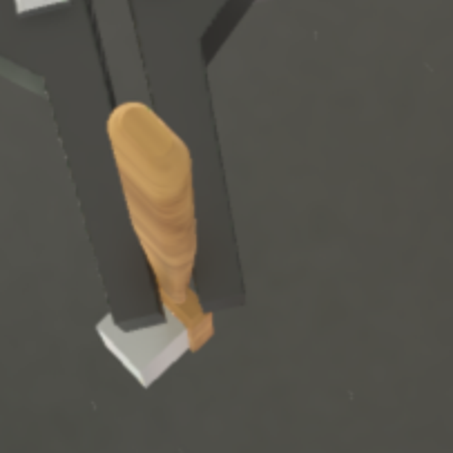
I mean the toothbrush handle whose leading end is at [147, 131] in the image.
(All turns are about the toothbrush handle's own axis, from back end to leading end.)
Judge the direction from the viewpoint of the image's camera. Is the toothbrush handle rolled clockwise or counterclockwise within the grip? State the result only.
Counterclockwise
